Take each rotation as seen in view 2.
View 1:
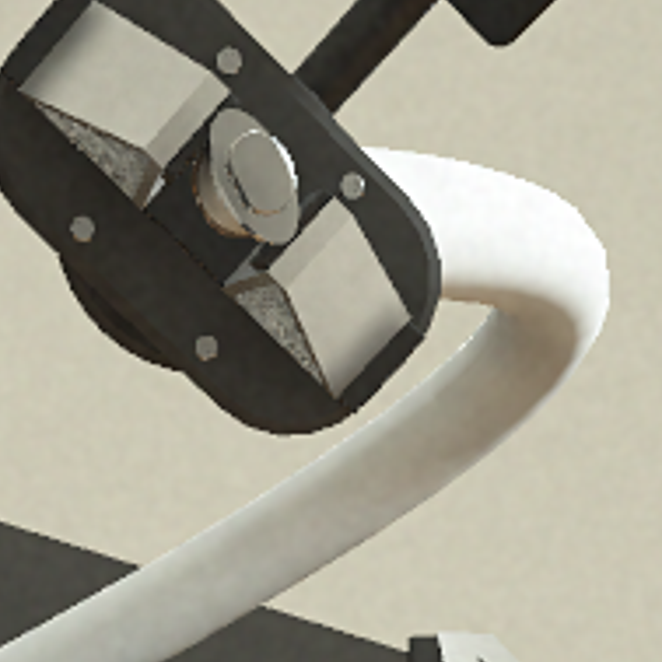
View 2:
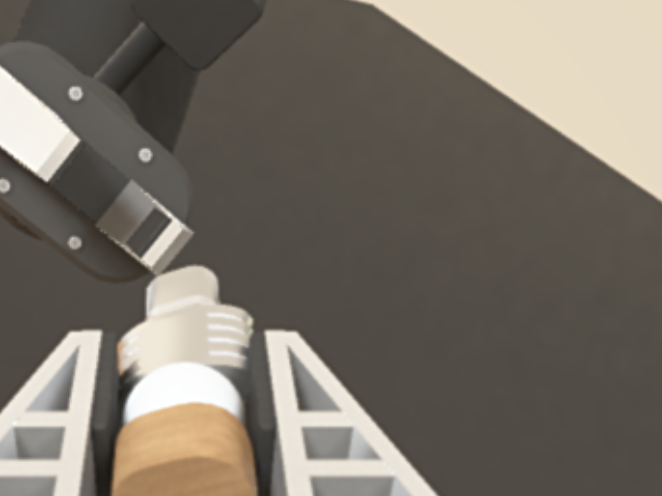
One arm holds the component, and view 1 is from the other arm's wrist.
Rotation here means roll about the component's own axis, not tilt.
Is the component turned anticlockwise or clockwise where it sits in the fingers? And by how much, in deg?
19° anticlockwise
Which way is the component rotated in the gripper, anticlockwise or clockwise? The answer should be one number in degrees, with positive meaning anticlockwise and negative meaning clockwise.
19
